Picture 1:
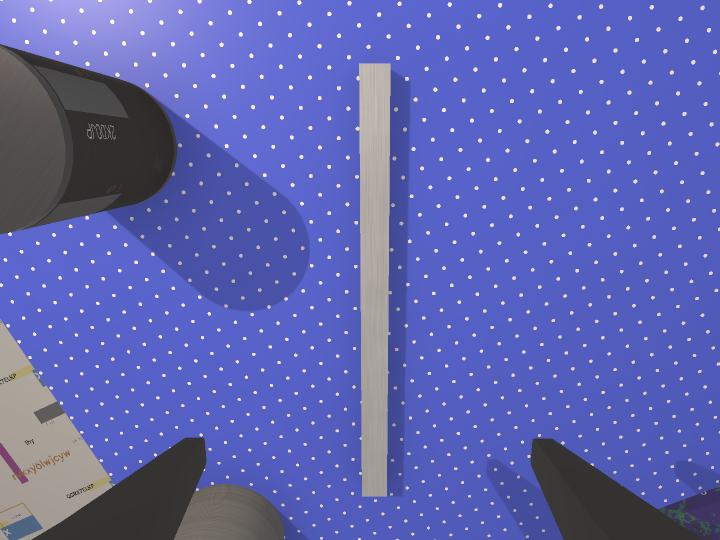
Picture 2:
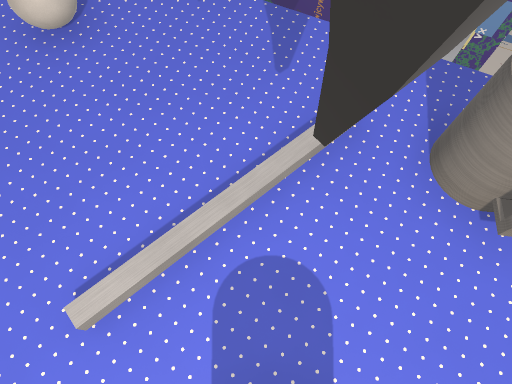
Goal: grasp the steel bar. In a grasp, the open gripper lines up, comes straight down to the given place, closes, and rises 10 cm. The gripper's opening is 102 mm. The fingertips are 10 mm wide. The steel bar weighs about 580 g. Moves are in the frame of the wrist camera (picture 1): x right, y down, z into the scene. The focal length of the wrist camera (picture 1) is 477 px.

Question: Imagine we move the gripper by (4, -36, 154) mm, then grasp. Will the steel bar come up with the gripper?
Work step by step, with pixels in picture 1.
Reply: Open fingertips: (290, 301) and (450, 301)
Their height above the table: 6 mm
Way in: clear.
The fingers overlap it by 10 mm from their tips.
Width at the pads: 16 mm
Once gripped, the pads press on it head-on.
Weight: about 580 g
Center of mass: (374, 300), 1 mm horizontally from the middle of where it's gripped
The pads can hold that.
Answer: Yes

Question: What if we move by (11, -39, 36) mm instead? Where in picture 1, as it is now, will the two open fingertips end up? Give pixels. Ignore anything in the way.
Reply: (263, 316) and (526, 315)

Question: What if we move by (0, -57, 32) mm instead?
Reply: (232, 267) and (501, 266)
